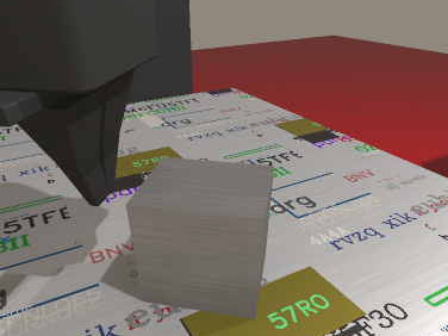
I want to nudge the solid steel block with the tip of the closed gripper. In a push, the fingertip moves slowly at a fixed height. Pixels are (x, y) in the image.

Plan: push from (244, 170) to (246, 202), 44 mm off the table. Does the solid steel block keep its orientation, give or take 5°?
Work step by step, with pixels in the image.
In the image, it goes mostly down.
The center of mass is at (207, 234). Projected to the push's height, it's at (206, 210).
The push's line passes right of the center of mass.
Pushing down, right of the center of mass, turns it clockwise.
Answer: No.
